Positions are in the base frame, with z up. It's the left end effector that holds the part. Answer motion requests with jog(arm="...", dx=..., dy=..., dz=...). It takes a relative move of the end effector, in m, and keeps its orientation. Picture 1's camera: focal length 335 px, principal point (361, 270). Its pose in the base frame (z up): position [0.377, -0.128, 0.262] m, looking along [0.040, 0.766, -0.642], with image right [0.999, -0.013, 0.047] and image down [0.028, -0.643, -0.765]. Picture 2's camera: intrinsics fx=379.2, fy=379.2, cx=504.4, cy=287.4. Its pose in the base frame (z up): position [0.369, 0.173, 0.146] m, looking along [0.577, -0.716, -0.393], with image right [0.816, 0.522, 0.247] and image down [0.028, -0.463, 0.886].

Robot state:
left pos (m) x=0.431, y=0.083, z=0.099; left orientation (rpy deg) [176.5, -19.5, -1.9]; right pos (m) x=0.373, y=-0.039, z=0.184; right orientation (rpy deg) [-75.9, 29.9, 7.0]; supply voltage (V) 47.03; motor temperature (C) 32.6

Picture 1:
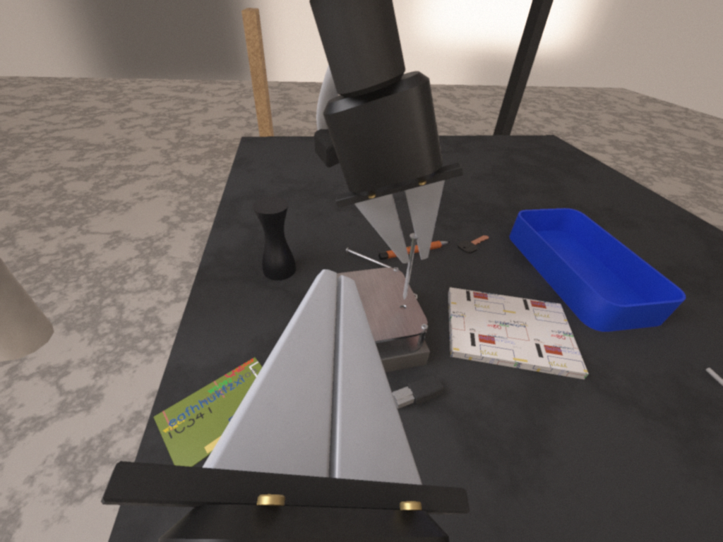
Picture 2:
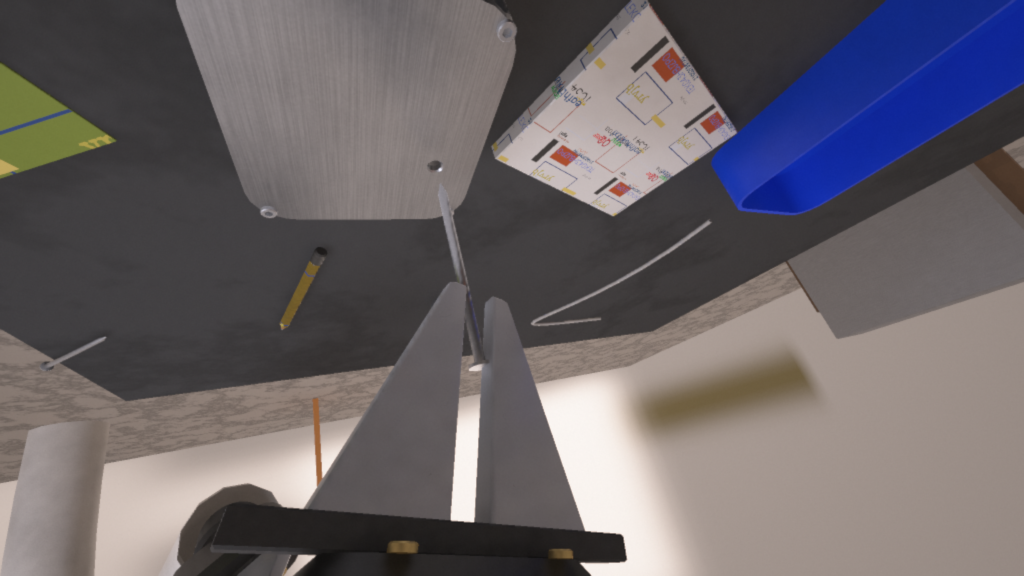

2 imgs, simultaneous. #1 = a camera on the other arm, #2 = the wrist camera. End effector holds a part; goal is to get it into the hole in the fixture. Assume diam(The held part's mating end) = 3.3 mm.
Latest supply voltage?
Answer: 47.03 V
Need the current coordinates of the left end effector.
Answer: x=0.431, y=0.083, z=0.099
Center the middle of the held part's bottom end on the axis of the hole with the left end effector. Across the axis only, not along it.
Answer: jog(arm="left", dx=0.000, dy=-0.001, dz=0.000)
